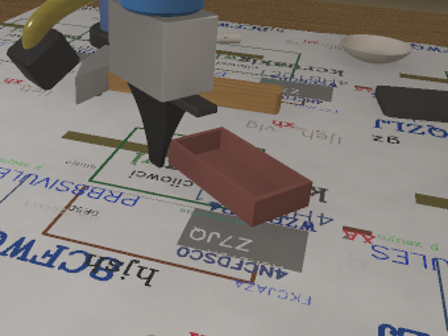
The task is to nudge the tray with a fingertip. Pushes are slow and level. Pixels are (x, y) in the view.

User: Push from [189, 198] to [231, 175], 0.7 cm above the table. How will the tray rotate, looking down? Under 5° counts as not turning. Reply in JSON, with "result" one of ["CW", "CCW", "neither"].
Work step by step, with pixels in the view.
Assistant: In the view, it goes mostly right.
The center of mass is at [235, 175].
The push's line passes through the center of mass.
Pushing right, through the center of mass, slides it with almost no turn.
Answer: {"result": "neither"}
